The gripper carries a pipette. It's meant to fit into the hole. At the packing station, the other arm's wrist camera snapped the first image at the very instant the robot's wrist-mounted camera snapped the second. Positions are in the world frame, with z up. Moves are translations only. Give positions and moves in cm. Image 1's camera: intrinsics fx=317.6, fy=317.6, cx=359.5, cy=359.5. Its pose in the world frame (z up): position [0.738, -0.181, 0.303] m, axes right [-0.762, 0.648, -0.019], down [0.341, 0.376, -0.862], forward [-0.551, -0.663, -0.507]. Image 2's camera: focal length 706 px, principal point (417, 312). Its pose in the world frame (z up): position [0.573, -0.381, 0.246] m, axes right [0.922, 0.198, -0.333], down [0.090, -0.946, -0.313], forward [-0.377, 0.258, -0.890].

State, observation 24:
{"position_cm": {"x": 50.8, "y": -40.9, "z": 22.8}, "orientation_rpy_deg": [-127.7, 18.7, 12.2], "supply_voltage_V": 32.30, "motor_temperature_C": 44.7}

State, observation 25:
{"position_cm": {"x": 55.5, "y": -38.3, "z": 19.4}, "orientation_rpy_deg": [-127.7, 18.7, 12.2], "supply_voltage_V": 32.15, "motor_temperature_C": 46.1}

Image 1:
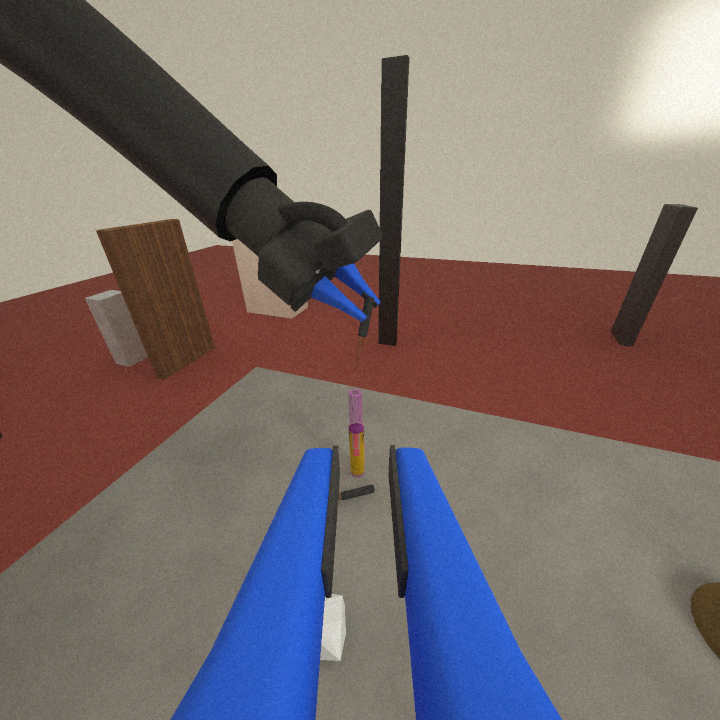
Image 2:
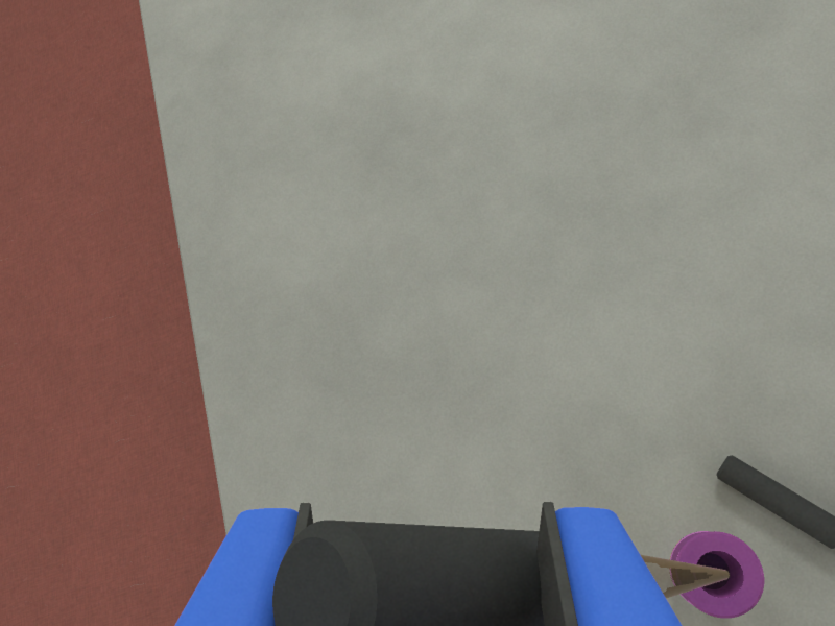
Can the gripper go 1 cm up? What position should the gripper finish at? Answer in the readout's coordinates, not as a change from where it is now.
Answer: {"x": 55.5, "y": -38.3, "z": 20.4}

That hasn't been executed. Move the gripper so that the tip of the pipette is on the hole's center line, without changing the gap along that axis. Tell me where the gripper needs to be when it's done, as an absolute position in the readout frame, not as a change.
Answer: {"x": 55.5, "y": -38.3, "z": 19.4}
